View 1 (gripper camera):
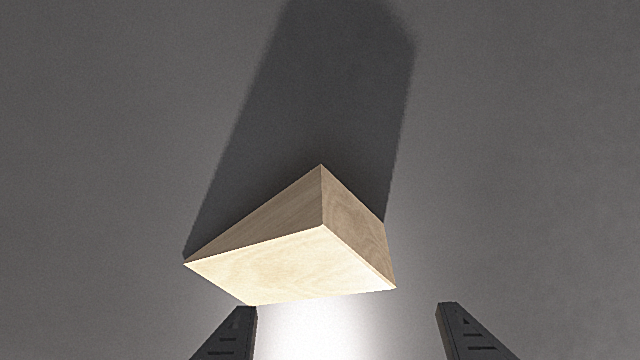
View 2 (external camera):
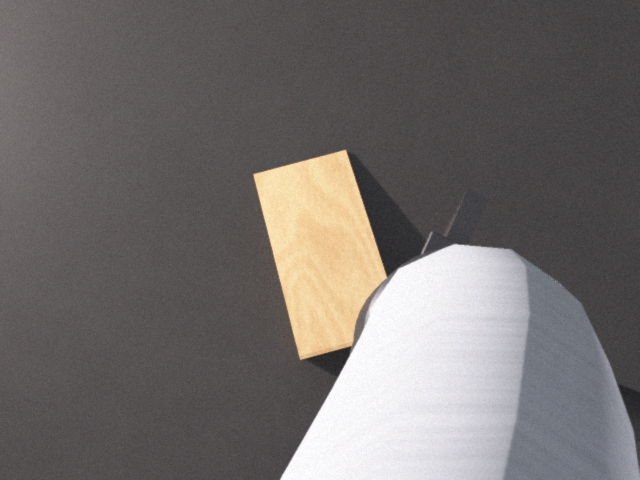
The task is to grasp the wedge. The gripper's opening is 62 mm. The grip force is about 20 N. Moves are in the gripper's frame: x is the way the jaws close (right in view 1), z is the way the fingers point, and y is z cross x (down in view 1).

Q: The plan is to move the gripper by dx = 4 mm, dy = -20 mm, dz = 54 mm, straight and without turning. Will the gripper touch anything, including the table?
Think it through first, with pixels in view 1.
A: Path of the gripper's tip: (346, 309) to (349, 171)
Height above the table: 85 mm to 30 mm
Nothing is in the way.
Answer: No
